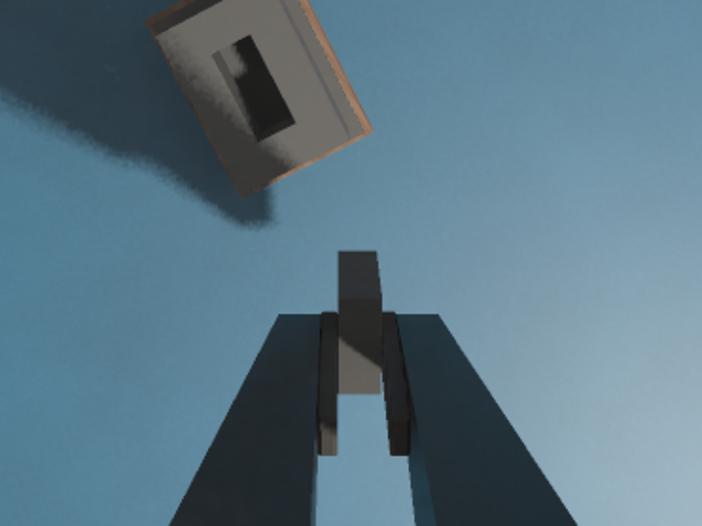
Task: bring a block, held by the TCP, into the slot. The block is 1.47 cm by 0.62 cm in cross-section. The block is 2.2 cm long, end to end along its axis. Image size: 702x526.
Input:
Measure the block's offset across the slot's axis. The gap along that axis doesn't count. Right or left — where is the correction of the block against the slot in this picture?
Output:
Left
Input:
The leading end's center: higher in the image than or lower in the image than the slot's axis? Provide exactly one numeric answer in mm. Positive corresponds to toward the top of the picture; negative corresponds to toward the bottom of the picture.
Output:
-31.9
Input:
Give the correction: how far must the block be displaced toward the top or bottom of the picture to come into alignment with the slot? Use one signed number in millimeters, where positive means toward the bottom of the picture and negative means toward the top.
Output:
-31.9 mm
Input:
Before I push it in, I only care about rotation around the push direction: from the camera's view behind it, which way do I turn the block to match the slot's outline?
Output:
Counterclockwise
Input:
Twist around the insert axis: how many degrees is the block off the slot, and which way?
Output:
27°, clockwise
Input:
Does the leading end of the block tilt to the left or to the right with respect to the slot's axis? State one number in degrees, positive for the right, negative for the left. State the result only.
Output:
0
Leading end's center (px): (356, 293)
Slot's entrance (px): (254, 89)
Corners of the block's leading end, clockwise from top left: (337, 250), (376, 250), (375, 336), (337, 336)
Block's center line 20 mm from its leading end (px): (359, 341)
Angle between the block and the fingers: 0°
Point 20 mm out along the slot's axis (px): (243, 108)
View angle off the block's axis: 20°
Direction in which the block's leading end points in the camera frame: [0.00, -0.33, 0.94]
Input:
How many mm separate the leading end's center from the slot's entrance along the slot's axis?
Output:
Hard to tell when looking along the axis: probably 0 to 13 mm. A side view would settle it.
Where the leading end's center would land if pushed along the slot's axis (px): (355, 282)
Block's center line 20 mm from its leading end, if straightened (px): (359, 339)
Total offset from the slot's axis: 35.7 mm
